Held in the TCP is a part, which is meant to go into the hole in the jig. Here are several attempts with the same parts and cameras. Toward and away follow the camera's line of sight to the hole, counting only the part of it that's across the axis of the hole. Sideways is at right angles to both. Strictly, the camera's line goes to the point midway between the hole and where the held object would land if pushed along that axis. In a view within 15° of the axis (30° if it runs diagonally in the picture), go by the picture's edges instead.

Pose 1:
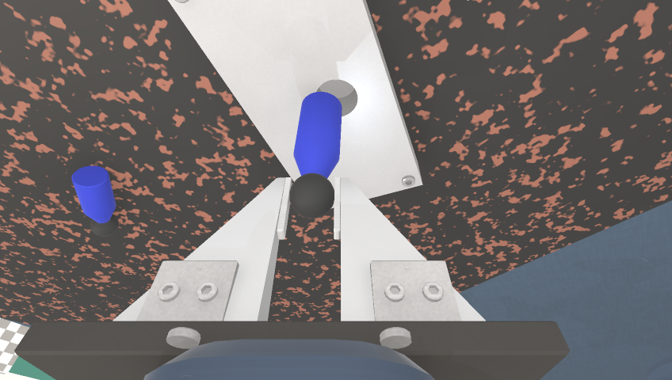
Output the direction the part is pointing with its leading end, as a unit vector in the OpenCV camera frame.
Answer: [0.04, -0.79, 0.62]

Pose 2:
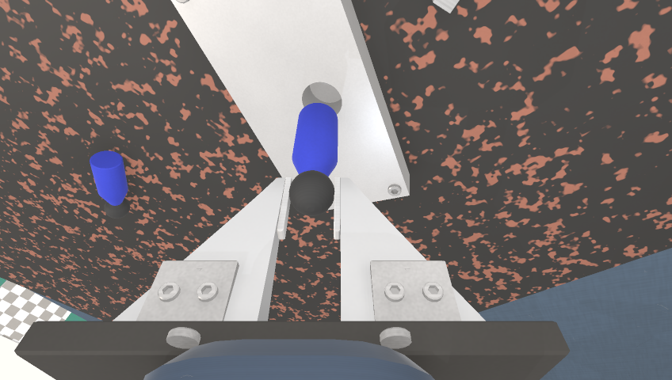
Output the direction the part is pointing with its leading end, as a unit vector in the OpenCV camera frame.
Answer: [0.00, -0.68, 0.73]

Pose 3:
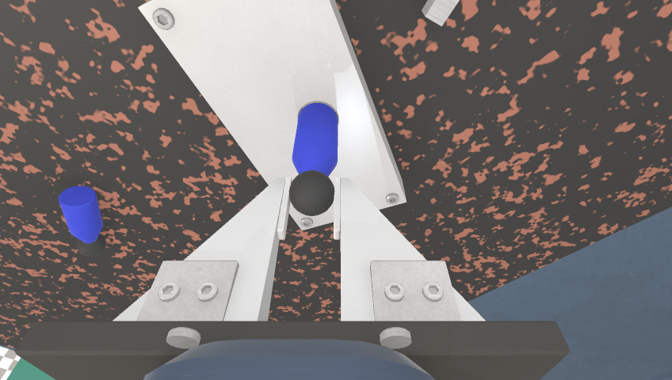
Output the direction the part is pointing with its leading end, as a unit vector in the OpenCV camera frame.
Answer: [0.00, -0.68, 0.73]

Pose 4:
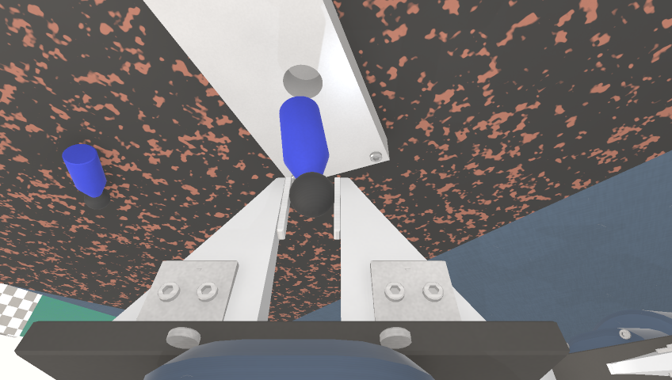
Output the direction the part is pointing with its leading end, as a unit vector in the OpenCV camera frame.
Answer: [-0.17, -0.74, 0.65]

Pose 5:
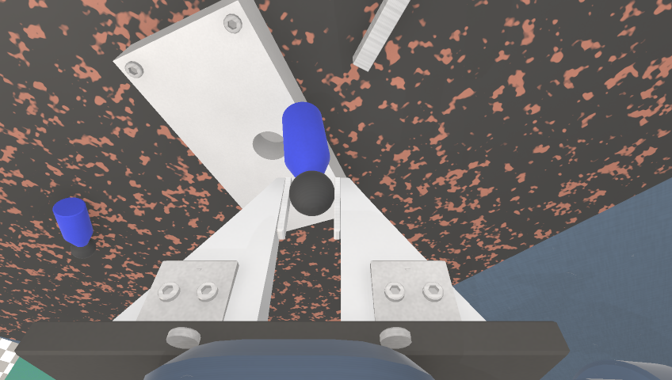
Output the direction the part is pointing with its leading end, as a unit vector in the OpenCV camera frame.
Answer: [-0.15, -0.68, 0.71]

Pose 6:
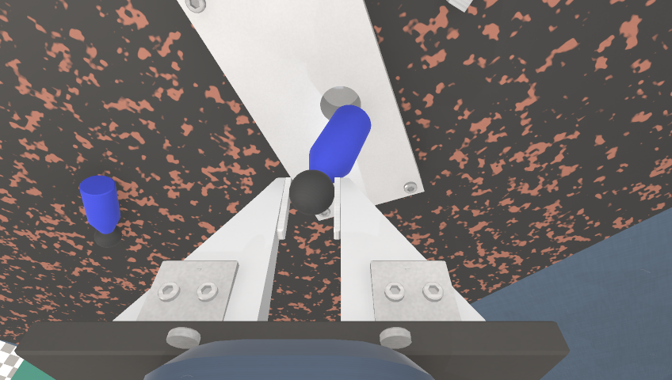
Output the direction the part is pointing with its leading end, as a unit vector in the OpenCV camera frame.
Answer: [0.32, -0.64, 0.70]

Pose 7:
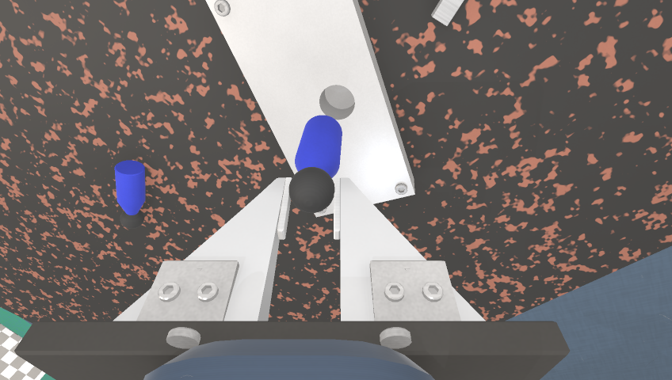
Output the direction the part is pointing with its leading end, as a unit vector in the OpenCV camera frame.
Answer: [0.04, -0.55, 0.84]

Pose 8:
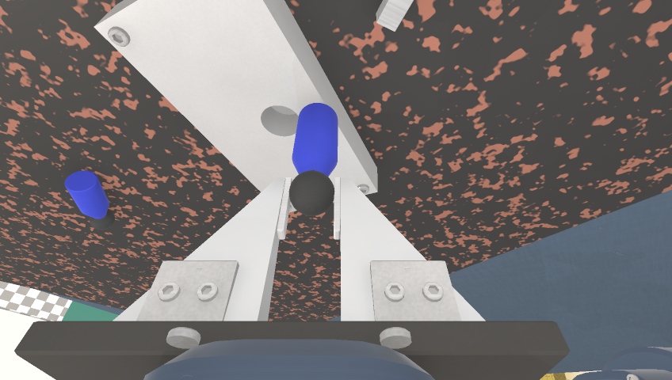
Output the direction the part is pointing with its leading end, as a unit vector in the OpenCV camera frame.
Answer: [0.00, -0.68, 0.73]
